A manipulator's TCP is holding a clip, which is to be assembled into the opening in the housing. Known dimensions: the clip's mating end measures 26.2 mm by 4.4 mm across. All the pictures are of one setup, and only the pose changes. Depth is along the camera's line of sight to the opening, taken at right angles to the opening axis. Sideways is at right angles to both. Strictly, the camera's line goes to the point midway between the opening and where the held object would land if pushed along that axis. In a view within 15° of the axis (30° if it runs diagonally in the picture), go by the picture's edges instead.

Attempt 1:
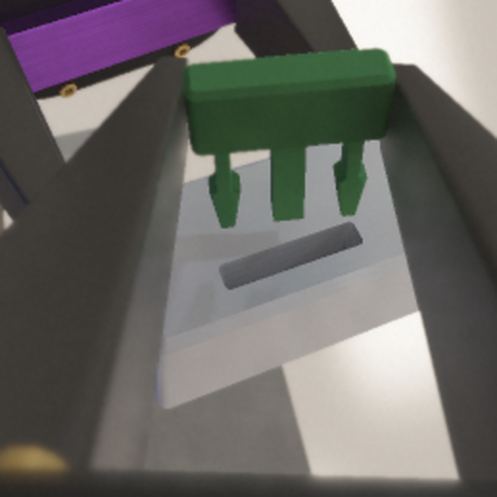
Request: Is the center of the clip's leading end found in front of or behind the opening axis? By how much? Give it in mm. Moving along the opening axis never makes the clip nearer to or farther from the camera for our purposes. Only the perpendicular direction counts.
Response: behind, 3.1 mm
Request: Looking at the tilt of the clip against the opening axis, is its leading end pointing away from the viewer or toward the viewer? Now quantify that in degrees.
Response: away, 2°

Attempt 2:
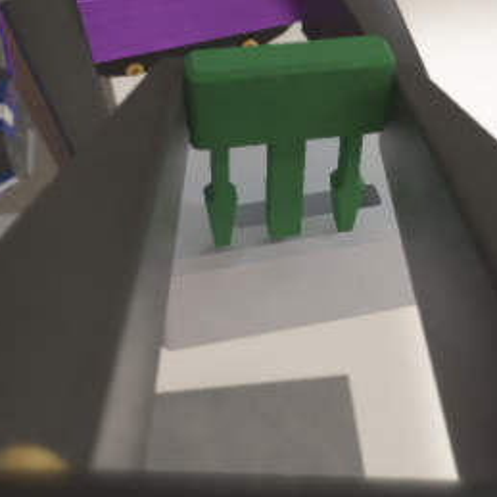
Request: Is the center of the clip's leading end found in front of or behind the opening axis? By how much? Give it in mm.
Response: in front, 7.1 mm
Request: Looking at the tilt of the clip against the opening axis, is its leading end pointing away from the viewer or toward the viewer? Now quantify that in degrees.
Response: toward, 4°

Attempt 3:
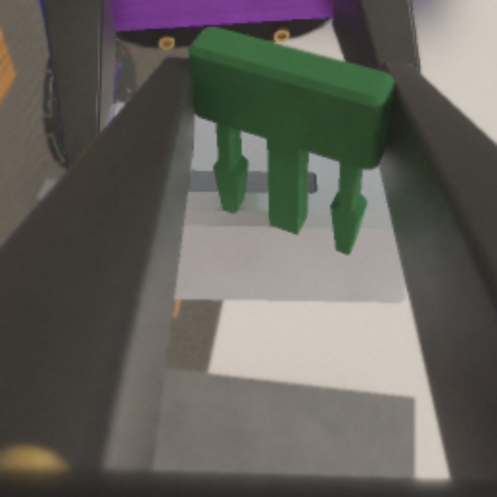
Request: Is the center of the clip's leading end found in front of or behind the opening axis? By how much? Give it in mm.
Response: in front, 9.9 mm

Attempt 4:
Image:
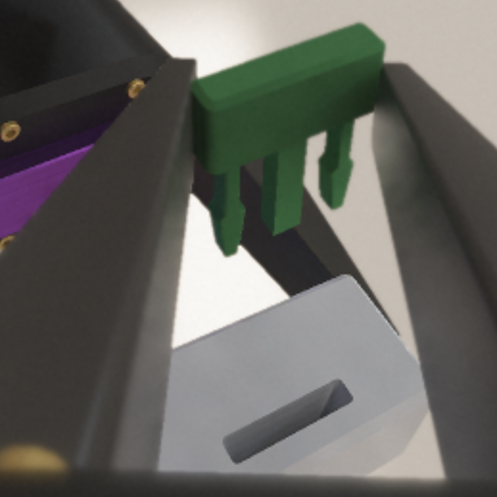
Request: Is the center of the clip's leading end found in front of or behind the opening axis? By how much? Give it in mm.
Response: behind, 11.4 mm
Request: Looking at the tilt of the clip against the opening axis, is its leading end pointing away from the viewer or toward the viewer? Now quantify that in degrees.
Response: away, 6°

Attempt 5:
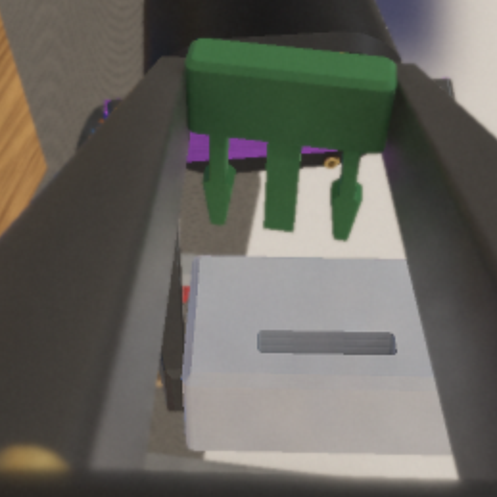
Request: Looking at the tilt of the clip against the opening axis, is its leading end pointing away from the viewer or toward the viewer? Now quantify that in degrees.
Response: away, 4°

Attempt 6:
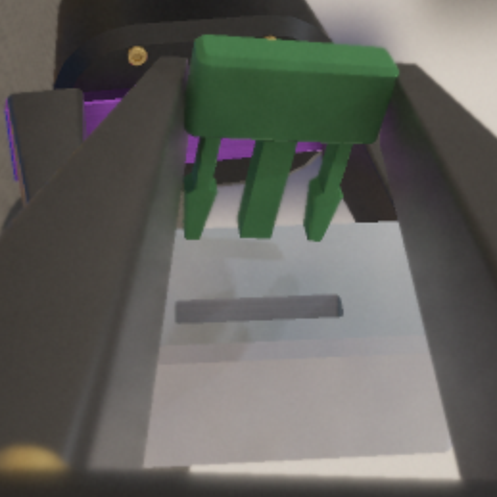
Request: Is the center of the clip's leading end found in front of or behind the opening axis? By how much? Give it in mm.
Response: behind, 10.6 mm
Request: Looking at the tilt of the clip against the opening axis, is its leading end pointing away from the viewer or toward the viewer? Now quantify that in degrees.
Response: away, 7°

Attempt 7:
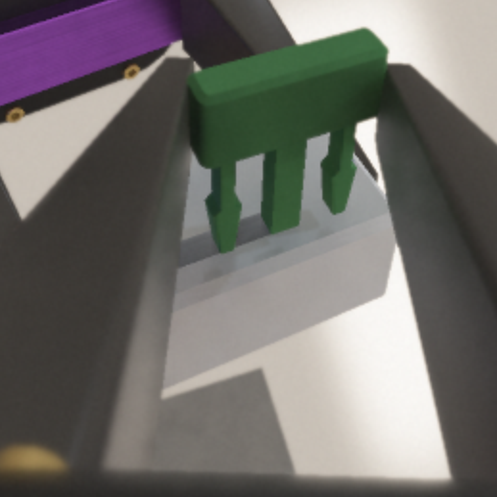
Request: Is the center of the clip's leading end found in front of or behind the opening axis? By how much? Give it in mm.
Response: behind, 1.1 mm
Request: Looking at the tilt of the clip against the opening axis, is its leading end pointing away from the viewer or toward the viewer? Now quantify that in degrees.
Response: 0°

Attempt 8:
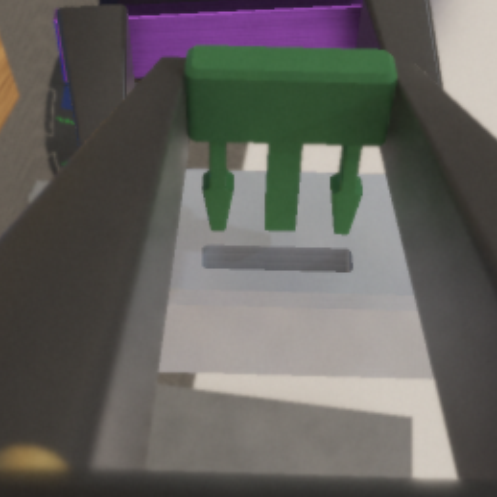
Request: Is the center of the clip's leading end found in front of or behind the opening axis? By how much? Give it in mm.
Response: 0.0 mm
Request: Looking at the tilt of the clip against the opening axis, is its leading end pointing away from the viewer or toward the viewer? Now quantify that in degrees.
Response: 0°
